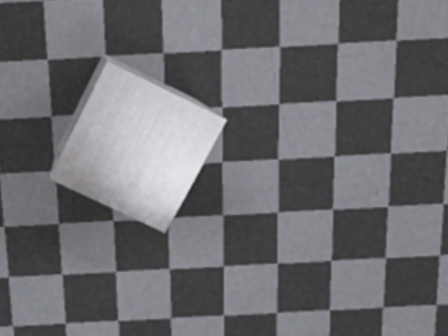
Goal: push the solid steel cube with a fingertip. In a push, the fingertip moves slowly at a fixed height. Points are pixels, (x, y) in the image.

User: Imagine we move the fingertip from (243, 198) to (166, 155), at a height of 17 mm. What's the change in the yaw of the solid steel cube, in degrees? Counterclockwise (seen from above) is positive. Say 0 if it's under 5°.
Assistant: 0
